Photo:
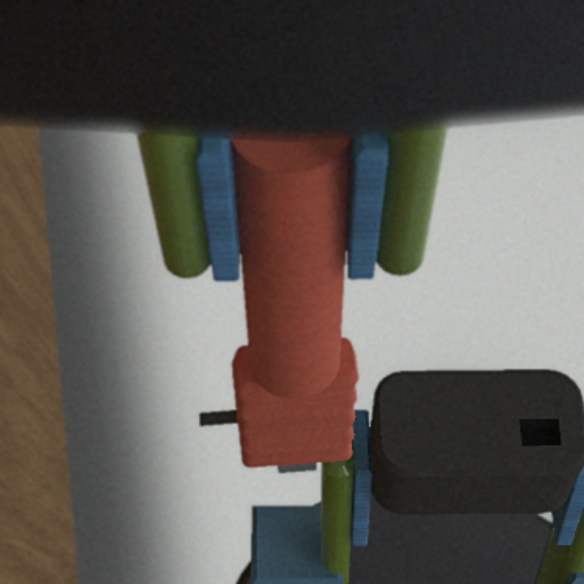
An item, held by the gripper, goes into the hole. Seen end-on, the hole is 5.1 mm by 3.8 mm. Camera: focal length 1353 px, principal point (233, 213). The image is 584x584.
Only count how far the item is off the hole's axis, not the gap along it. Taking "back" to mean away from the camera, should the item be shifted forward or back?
back

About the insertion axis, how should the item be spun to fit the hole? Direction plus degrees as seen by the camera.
CW 4.4°

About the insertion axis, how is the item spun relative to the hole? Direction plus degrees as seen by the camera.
CCW 4.4°

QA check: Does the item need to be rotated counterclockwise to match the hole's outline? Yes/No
No

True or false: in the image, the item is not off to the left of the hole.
False

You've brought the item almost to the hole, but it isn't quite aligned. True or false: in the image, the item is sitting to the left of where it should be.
True

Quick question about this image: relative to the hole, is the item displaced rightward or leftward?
It's displaced leftward.

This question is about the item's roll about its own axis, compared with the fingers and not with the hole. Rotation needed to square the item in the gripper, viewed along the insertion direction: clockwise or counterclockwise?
Clockwise
